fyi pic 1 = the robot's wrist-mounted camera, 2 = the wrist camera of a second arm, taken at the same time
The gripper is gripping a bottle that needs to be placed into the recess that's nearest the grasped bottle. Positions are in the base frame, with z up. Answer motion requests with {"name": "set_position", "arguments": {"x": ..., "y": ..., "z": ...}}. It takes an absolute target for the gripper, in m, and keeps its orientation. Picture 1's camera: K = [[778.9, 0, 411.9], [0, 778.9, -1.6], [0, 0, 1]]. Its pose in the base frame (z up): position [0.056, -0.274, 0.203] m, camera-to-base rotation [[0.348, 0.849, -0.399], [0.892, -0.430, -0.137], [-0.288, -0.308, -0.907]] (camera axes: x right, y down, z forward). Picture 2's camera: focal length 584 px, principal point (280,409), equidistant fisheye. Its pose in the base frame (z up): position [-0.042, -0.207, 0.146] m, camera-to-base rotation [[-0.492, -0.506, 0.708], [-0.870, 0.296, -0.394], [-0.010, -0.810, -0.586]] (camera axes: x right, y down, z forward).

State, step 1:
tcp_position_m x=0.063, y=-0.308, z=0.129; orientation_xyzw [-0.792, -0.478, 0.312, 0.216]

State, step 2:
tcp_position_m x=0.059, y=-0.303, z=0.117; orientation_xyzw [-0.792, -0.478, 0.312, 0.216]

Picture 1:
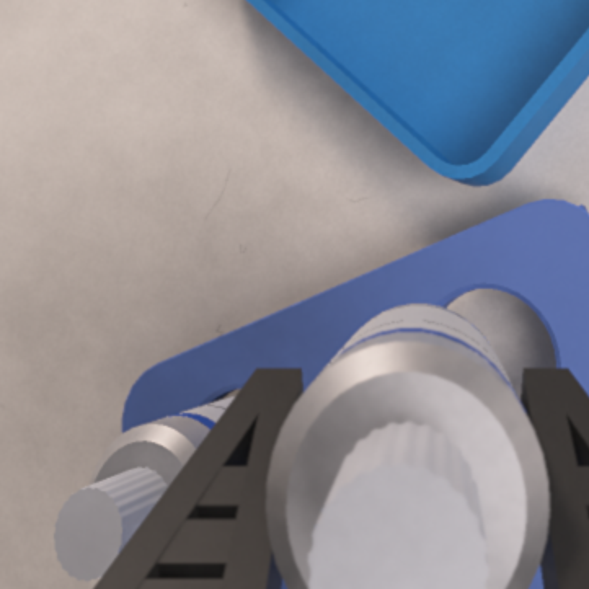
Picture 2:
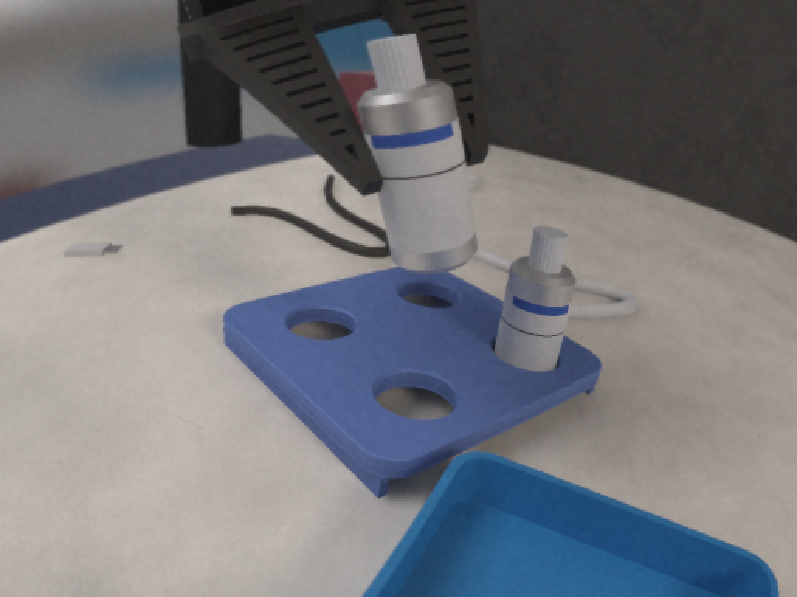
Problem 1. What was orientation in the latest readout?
[-0.792, -0.478, 0.312, 0.216]

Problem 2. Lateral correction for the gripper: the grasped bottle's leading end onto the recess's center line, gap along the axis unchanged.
{"name": "set_position", "arguments": {"x": 0.060, "y": -0.303, "z": 0.117}}

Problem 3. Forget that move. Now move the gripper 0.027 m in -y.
{"name": "set_position", "arguments": {"x": 0.059, "y": -0.330, "z": 0.117}}
